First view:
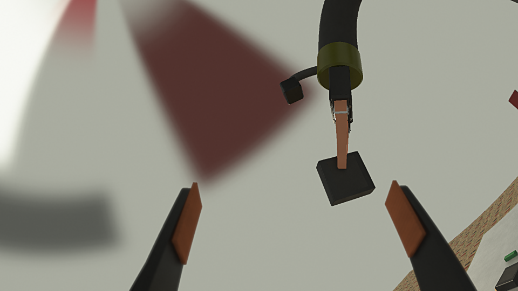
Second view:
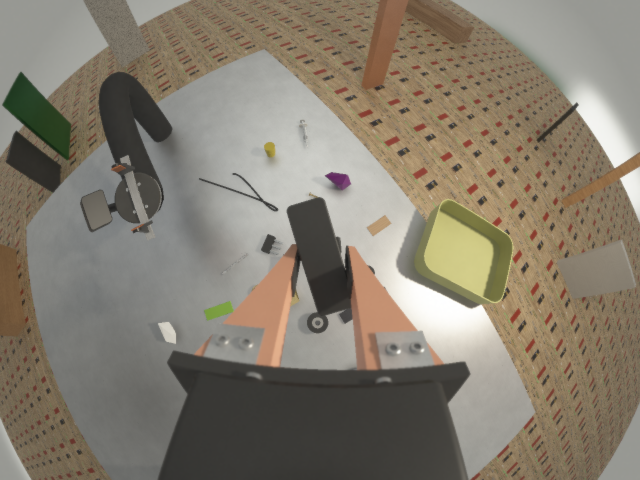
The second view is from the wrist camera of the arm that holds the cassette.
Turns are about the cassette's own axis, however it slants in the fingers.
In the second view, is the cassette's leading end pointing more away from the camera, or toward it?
away
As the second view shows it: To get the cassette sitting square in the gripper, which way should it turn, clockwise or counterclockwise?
clockwise
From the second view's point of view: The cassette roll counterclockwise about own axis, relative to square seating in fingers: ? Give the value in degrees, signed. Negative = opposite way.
+19
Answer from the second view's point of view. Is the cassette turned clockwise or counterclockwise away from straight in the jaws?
counterclockwise
